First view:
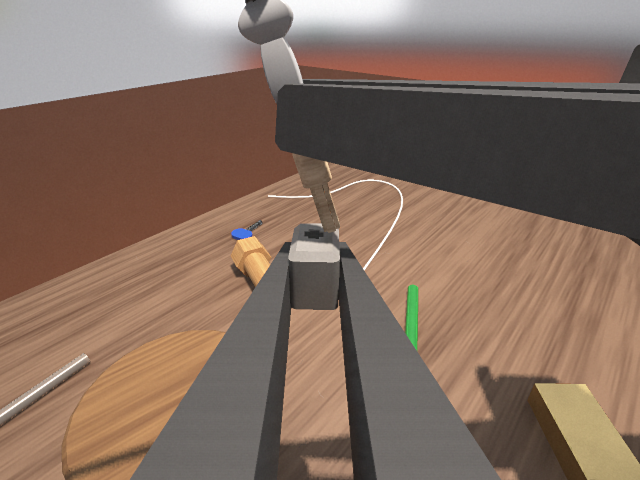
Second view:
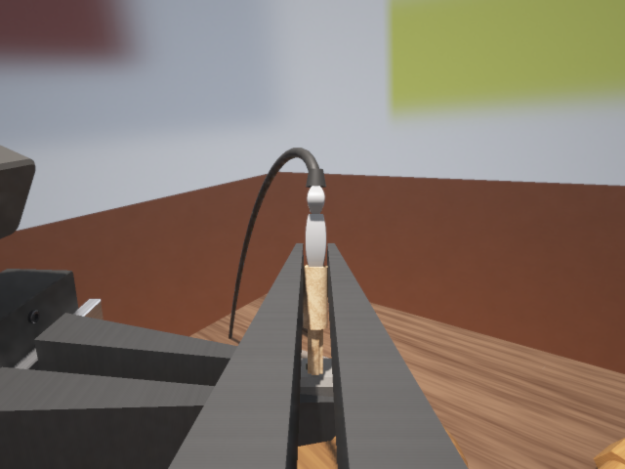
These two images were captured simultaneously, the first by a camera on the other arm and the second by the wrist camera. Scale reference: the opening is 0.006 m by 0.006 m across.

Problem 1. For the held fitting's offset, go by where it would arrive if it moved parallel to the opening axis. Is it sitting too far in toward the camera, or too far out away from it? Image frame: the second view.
Too far in toward the camera

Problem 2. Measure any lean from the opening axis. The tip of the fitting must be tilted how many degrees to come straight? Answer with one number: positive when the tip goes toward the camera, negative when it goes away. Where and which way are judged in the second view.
-17°

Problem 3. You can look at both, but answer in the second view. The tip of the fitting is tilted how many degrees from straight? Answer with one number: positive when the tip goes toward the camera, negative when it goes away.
+17°
